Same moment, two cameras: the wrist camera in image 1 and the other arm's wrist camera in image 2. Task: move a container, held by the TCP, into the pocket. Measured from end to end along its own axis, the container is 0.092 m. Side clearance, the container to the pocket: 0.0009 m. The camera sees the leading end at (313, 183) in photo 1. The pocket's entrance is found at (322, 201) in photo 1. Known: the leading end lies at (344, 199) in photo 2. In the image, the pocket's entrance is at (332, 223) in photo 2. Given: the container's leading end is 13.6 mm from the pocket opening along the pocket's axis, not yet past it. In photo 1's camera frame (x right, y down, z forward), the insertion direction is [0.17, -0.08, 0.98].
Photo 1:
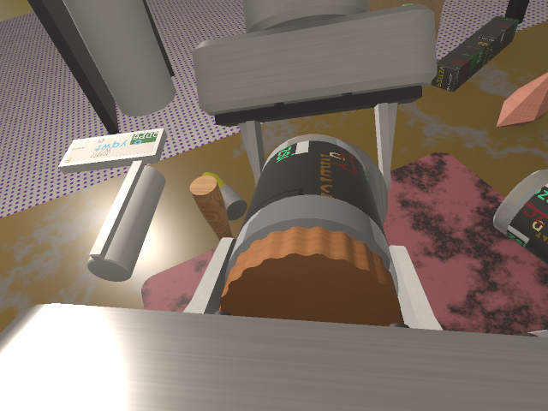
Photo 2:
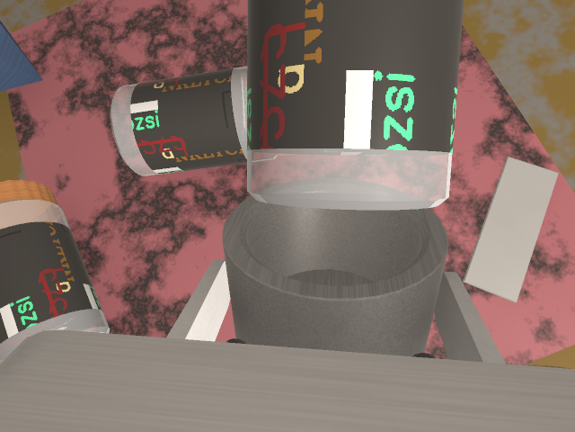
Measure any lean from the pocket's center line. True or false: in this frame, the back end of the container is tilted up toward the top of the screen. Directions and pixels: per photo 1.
False
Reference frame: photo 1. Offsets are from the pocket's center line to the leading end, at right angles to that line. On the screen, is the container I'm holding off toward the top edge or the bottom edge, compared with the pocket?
top
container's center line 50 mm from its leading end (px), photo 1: (311, 240)
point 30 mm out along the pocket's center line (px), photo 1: (319, 206)
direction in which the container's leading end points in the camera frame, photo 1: [0.11, -0.46, 0.88]
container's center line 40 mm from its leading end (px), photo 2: (350, 37)
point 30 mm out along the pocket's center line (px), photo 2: (335, 125)
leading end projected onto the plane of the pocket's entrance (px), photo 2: (341, 242)
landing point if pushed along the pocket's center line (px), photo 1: (314, 183)
